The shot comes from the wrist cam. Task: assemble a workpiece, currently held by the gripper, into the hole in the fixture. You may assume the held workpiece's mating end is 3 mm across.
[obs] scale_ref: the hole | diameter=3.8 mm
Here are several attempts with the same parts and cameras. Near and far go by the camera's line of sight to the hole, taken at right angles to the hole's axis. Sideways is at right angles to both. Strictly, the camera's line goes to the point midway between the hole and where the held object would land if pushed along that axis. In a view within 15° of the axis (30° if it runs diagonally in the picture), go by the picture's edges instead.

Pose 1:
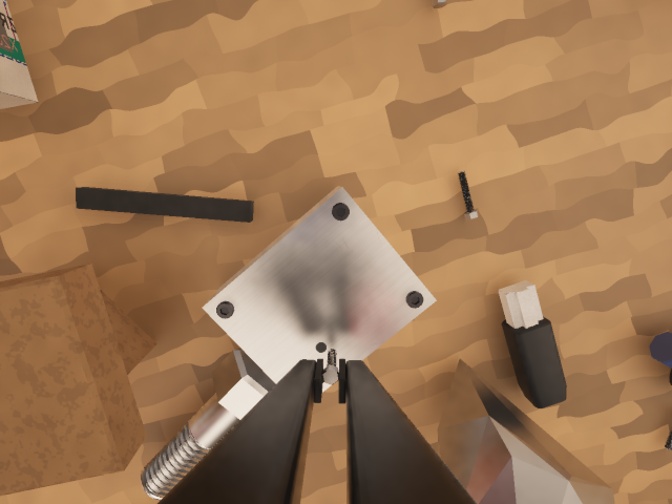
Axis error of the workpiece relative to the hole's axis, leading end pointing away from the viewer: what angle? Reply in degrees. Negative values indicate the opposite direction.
2.6
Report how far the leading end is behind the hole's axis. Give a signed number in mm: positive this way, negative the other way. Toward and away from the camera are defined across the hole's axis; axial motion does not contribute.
0.5

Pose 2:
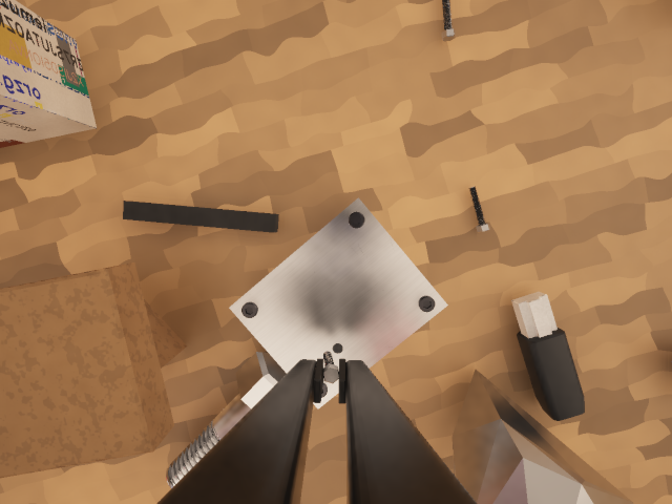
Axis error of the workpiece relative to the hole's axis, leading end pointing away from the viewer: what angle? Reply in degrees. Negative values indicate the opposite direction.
2.4
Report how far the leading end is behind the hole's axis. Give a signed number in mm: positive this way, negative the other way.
-1.3

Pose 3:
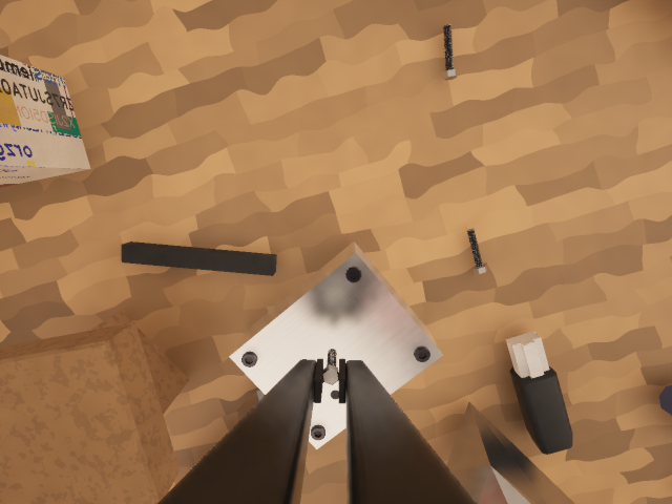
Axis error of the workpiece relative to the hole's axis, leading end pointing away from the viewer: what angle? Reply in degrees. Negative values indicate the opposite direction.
2.3
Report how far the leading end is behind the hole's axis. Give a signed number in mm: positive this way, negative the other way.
-22.2

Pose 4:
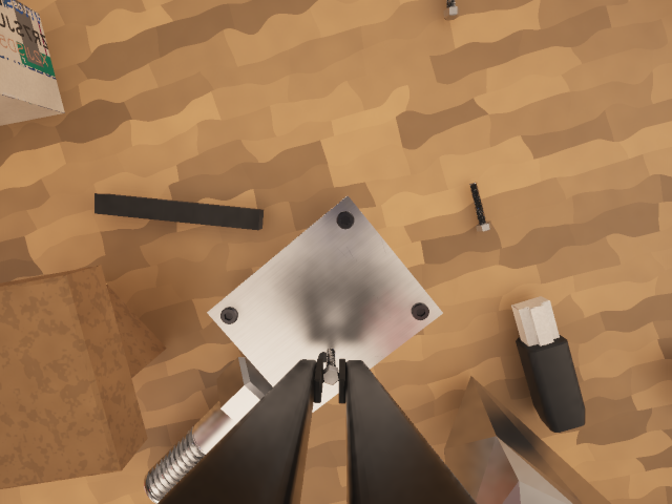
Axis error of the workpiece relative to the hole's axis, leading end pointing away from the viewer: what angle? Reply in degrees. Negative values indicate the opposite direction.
-0.6
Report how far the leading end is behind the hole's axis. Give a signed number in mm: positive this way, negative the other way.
-2.6

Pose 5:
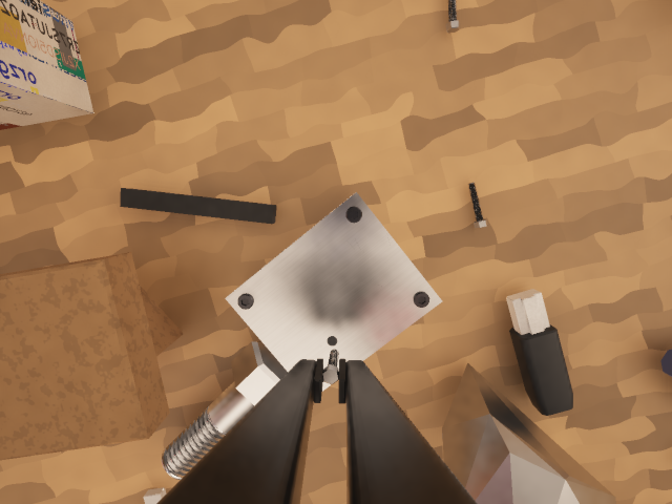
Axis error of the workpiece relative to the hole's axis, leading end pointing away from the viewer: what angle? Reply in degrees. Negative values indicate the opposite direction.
0.6
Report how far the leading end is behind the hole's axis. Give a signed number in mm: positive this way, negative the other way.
-0.7

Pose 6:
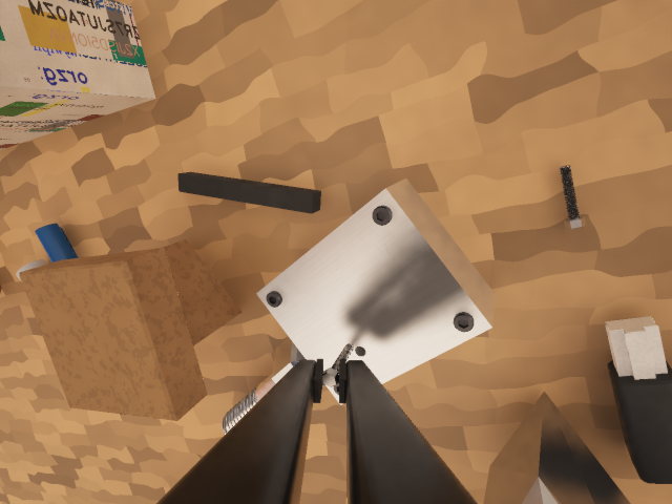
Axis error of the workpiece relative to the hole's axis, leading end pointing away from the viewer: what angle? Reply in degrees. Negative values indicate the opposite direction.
-1.6

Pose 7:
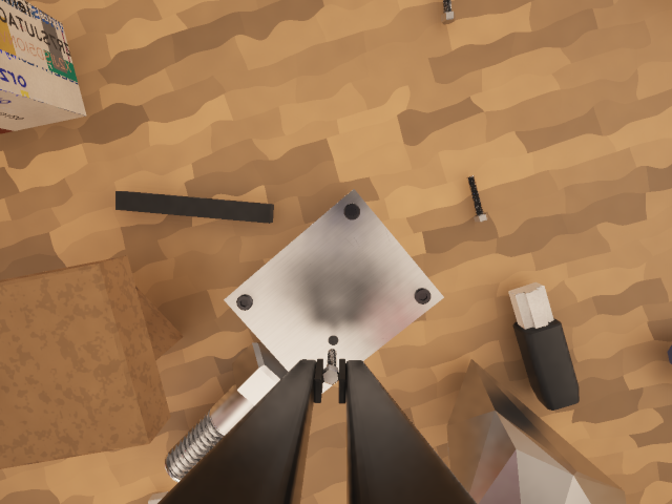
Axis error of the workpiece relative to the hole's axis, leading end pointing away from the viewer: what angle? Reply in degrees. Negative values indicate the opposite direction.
0.0
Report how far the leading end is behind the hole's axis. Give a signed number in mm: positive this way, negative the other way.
0.0

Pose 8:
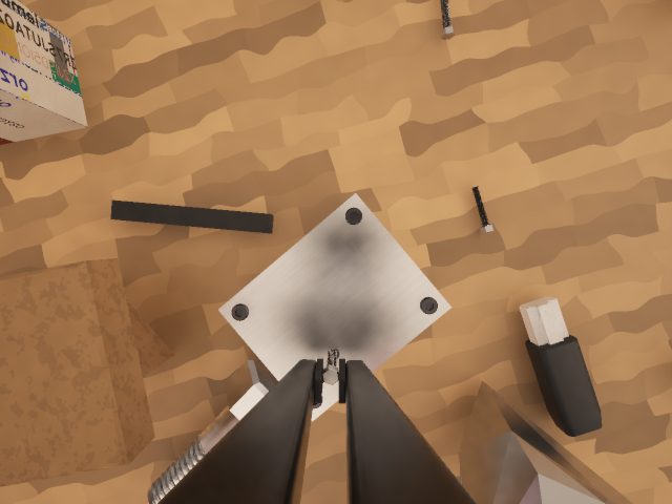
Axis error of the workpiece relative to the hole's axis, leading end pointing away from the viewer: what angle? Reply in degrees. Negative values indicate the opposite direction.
-6.2
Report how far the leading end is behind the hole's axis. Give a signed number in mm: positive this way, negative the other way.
-0.9
